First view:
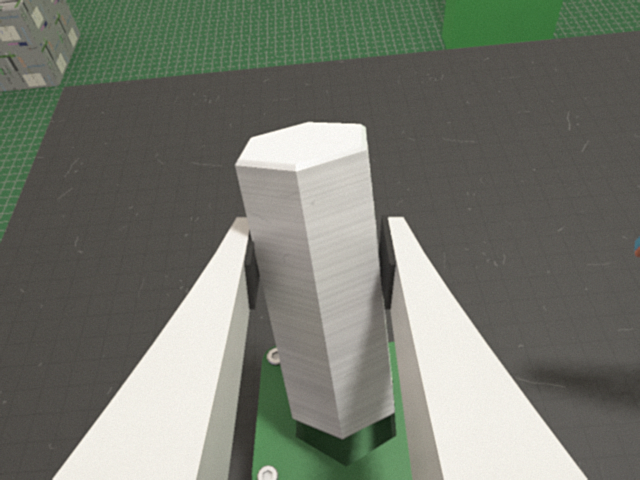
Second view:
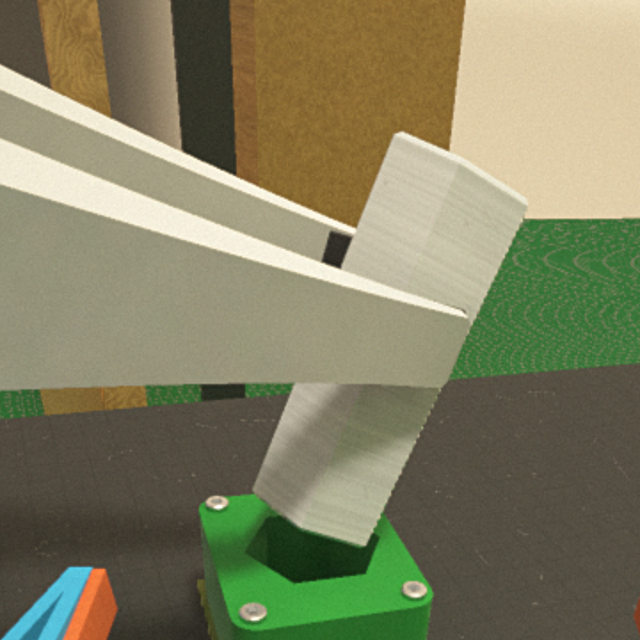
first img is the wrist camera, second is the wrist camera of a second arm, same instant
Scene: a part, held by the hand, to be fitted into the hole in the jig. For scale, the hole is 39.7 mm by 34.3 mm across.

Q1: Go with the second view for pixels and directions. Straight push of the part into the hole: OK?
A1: Not yet. Tilt the part's top 21.5° left and 11.4° toward the camera, pivoting on its tip. Then push it straight in.
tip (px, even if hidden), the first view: (344, 396)
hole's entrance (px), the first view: (345, 407)
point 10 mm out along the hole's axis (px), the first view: (344, 396)
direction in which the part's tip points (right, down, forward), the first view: [0.14, 0.88, 0.46]
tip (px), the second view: (314, 513)
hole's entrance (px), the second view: (313, 544)
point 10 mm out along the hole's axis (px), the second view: (314, 513)
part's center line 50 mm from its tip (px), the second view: (392, 337)
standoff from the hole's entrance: 10 mm
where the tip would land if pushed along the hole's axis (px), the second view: (314, 544)
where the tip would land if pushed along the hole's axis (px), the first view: (345, 407)
